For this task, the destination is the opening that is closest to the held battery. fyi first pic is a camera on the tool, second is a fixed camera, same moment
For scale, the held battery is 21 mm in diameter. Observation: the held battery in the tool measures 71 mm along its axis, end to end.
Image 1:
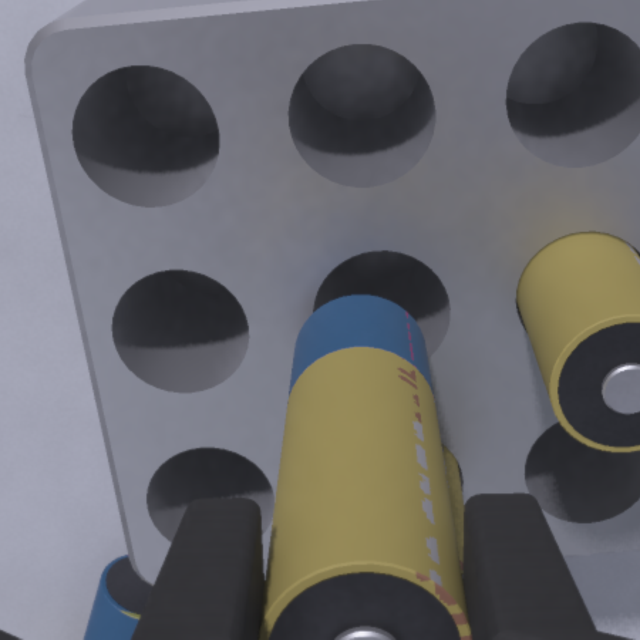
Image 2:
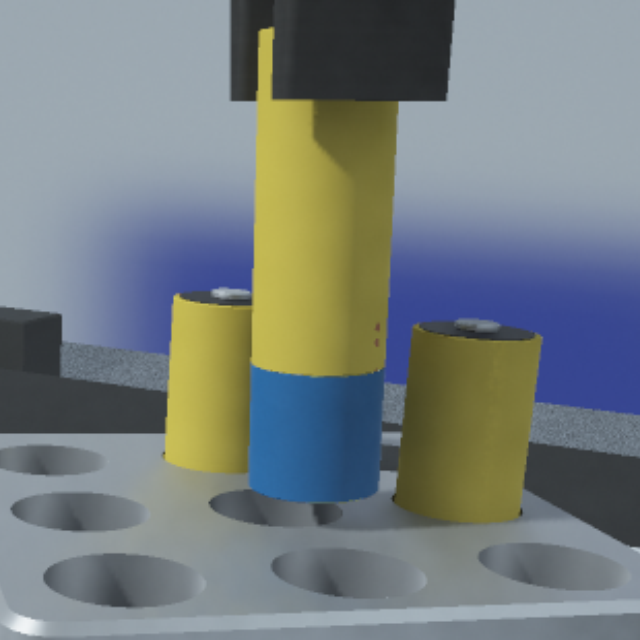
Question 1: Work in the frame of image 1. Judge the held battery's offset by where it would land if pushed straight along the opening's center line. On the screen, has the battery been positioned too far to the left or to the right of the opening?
It has been positioned too far to the left.

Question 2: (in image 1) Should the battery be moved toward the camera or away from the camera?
toward the camera

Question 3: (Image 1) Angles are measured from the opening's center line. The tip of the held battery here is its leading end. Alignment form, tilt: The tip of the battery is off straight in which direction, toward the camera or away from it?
The tip is off straight by 3° away from the camera.

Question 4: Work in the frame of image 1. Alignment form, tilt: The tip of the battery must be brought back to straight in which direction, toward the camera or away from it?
The tip must be brought back 3° toward the camera.

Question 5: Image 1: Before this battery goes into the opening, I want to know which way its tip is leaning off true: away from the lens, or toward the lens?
Away from the lens
